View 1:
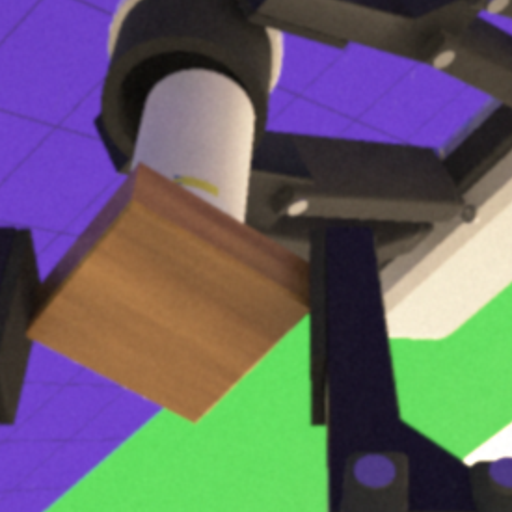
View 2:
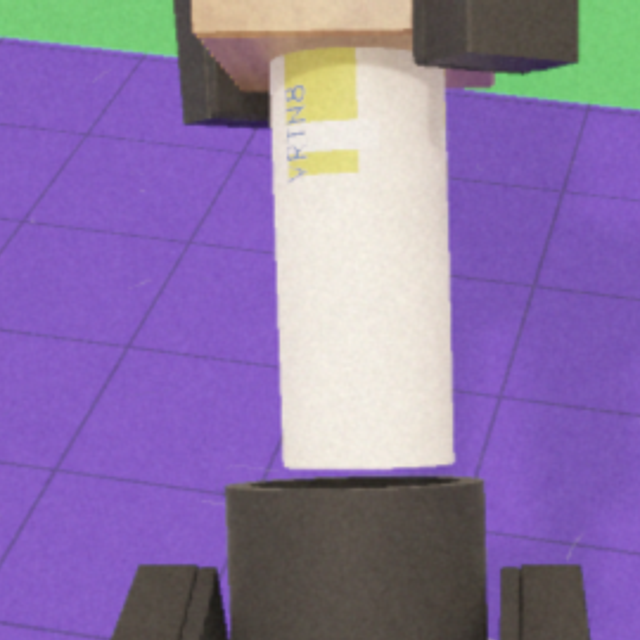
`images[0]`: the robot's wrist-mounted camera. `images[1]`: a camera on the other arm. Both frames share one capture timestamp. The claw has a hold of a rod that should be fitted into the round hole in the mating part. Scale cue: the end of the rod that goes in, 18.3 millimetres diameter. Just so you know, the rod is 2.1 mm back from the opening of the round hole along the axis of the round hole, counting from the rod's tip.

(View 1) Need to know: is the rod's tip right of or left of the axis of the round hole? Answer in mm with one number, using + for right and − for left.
3

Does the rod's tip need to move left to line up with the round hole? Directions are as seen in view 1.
Yes

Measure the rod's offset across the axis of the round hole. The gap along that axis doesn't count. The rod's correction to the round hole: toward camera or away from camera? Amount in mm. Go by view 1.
Away from camera, 1 mm.

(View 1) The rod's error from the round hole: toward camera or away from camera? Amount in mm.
Toward camera, 1 mm.
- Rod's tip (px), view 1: [199, 117]
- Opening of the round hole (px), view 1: [184, 110]
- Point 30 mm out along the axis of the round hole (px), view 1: [164, 217]
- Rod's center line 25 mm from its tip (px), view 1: [184, 206]
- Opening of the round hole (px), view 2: [355, 482]
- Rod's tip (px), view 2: [369, 464]
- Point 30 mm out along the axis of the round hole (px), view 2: [347, 204]
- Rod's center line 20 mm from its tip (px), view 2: [363, 277]
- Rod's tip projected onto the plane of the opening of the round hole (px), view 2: [369, 483]
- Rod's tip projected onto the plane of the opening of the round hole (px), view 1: [200, 110]

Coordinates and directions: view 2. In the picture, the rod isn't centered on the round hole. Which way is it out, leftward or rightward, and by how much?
Rightward, 2 mm

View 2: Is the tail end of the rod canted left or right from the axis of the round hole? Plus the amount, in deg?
0 degrees
